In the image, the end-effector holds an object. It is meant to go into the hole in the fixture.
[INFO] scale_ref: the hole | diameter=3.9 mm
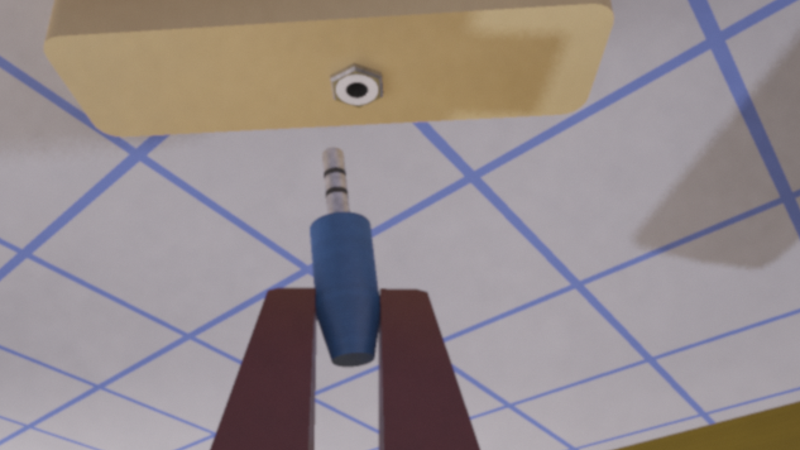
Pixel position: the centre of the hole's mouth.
(357, 90)

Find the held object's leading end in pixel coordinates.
(332, 151)

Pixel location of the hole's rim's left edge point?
(345, 89)

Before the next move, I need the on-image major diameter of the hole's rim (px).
23

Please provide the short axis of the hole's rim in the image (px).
16

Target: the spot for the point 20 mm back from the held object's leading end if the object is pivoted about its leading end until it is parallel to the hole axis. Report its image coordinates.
(330, 264)

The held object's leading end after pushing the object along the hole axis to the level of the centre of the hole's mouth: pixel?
(333, 86)

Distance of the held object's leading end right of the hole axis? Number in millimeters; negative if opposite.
-4

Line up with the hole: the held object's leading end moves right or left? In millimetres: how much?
4 mm right

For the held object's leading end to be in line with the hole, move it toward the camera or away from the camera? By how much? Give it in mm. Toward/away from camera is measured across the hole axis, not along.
1 mm away

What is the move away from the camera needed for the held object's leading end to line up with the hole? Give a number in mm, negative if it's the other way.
1

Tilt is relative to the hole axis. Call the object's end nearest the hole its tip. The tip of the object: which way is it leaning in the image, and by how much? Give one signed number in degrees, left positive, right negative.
6°

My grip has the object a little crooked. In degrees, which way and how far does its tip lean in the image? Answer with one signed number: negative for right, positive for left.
6°
